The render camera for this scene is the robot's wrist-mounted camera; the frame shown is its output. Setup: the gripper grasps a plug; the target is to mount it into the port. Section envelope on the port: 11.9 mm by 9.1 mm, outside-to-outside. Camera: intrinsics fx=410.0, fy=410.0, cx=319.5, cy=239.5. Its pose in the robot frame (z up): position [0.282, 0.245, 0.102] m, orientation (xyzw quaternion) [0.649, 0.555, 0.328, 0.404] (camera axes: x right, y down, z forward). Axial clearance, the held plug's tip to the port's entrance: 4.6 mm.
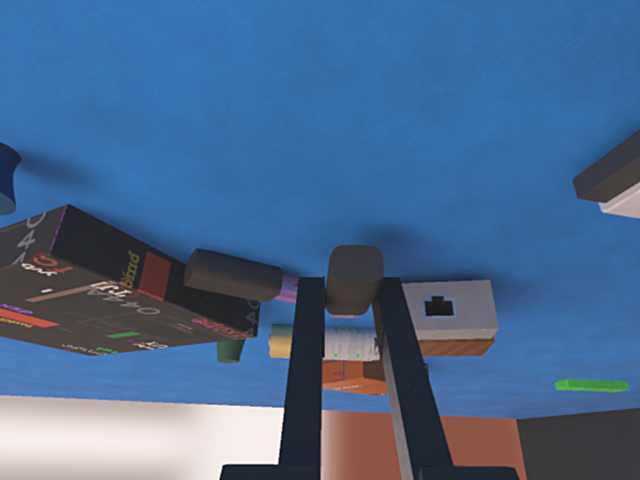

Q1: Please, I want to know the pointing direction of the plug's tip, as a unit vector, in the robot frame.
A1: [0.98, -0.20, -0.02]

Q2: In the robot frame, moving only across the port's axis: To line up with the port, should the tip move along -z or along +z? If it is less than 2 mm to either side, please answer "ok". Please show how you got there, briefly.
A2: Move right ≈ 41.4 mm, along [0.00, 1.00, 0.00]
Move to the far side ≈ 1.1 mm, along [0.00, 0.00, -1.00]
z: 41.4 × 0.0 + 1.1 × -1.0 = -1.1 mm
Final answer: ok

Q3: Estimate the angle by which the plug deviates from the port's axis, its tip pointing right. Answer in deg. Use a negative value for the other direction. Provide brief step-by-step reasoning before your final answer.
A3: Tip at (343,310)
50 mm back along its center line: (356,266)
If it were straight, that would be at (325,264)
The difference has a component of 30.1 px right
At about 2.98 px/mm, that's 30.1 / 2.98 = 10.1 mm
Its rear end leans asin(10.1 / 50) = 12° that way, so its tip points left
Final answer: -12

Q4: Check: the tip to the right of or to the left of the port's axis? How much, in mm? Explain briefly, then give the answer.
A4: Tip at (343,310), port at (438,308)
Gap along the axis ≈ 4.6 mm
Pushed straight in, it lands at (344,313)
Its miss has a component of 94.4 px left
Scale that way ≈ 2.28 px/mm
Offset = 94.4 / 2.28 = 41.4 mm
Final answer: left, 41.4 mm

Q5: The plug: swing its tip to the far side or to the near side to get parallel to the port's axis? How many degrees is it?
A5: near side, 1°

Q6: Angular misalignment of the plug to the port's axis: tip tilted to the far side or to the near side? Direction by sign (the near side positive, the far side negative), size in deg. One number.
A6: -1

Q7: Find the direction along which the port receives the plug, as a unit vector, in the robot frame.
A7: [1.00, 0.00, 0.00]

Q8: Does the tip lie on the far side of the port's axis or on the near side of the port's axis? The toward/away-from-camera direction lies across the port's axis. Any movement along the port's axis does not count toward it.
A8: near side

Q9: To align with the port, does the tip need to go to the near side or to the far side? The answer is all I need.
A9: far side

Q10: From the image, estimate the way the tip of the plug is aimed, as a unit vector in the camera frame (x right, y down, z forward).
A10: [-0.03, 0.44, 0.90]

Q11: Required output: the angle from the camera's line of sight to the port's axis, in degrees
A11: 19°

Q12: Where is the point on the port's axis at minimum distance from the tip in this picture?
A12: (439,305)
